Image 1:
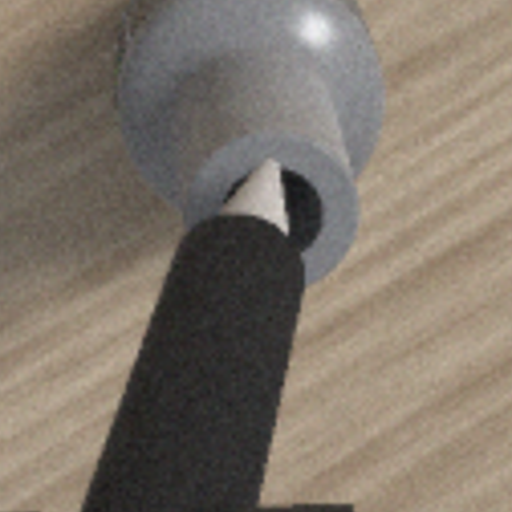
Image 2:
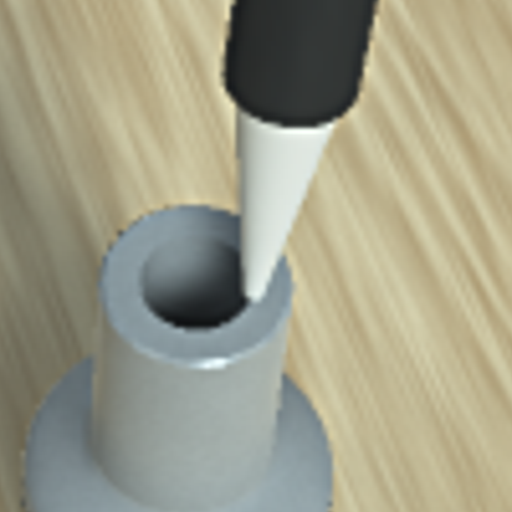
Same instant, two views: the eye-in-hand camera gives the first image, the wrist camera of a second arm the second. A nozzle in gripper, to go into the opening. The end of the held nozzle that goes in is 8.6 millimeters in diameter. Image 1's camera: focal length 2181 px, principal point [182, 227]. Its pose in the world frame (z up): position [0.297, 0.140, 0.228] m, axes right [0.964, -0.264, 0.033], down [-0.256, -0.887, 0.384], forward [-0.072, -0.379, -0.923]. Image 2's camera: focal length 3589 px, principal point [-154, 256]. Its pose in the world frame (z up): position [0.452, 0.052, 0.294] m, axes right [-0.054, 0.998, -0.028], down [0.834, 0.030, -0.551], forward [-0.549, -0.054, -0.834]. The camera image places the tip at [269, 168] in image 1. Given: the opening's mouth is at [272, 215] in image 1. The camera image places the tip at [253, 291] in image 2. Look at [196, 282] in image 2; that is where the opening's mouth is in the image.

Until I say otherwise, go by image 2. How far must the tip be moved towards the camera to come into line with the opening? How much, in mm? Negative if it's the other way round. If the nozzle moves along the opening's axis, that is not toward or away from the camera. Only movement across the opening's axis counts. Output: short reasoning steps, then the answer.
Image 2: tip at [253, 291], opening at [196, 282]
Image 1: tip at [269, 168], opening at [272, 215]
Let g be the gap along the axis, d the offset away from image 2's camera, and s the offset to the right in image 2
s ≈ 4.7 mm
In image 2 it looks -0.3 mm out along the axis: 0.55 g + 0.84 d - 0.01 s = -0.3
In image 1 it looks 0.5 mm across the axis (right is positive): -1.0 d + 0.01 s = 0.5
Solving: g = 0.2 mm, d = -0.5 mm
Answer: -0.5
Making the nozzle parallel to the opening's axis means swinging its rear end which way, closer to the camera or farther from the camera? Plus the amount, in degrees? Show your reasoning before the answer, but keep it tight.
Tip at [253, 291]
20 mm back along its center line: [283, 119]
If it were straight, that would be at [270, 151]
The difference has a component of 34.8 px farther from the camera
At about 10.51 px/mm, that's 34.8 / 10.51 = 3.3 mm
Its rear end leans asin(3.3 / 20) = 9° that way, so its tip points closer to the camera
Answer: 9° closer
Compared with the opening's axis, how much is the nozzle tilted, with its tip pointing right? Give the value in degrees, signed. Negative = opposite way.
-2
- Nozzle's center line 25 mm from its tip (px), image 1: [237, 278]
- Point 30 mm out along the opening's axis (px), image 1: [299, 363]
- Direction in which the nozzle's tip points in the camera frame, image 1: [0.14, -0.37, 0.92]
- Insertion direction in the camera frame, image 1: [-0.03, -0.38, 0.92]
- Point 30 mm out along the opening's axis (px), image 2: [217, 65]
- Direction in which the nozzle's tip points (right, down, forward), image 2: [-0.03, 0.68, 0.74]
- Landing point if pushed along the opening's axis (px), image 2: [253, 293]
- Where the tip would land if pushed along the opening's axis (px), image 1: [269, 166]
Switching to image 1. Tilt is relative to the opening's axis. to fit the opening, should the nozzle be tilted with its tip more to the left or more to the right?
left
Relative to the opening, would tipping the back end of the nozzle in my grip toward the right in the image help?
Yes
